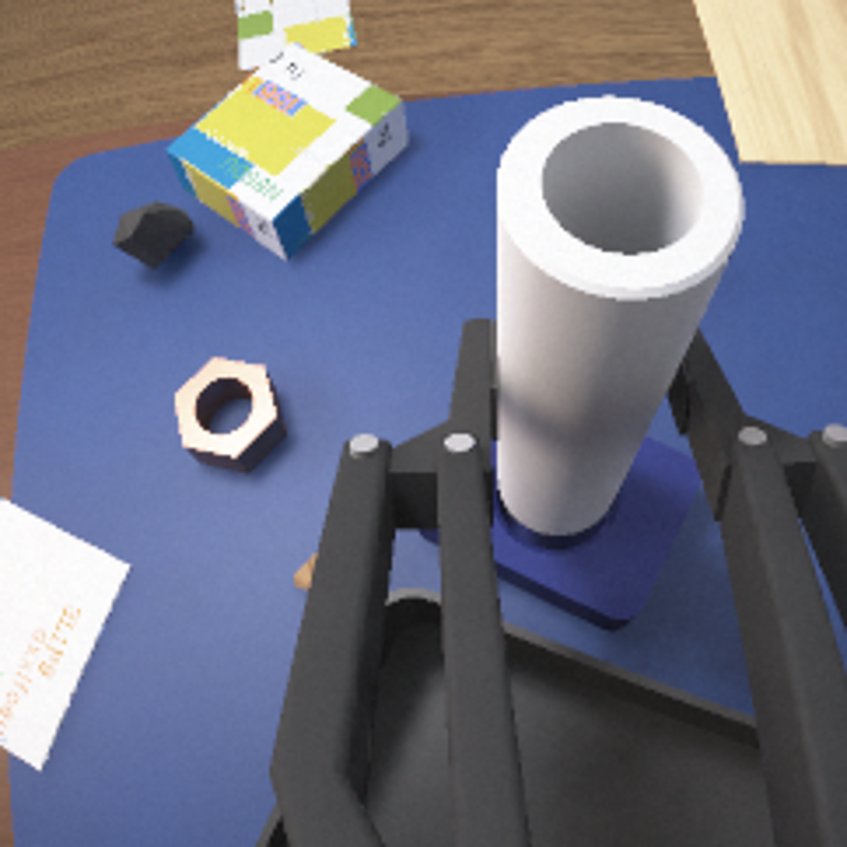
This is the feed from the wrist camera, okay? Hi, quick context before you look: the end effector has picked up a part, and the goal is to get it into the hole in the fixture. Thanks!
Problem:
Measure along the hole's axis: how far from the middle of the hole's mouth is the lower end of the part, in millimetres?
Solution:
Unclear from this far: probably 0 to 26 mm. A closer look would help.
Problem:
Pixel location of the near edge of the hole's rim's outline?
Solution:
[543, 546]
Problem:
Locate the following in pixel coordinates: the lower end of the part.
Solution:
[557, 477]
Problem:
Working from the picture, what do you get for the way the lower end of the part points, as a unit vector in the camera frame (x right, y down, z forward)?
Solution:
[0.01, 0.39, 0.92]
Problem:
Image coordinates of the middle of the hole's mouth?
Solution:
[555, 491]
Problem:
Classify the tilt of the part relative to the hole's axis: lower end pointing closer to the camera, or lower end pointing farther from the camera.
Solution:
Farther
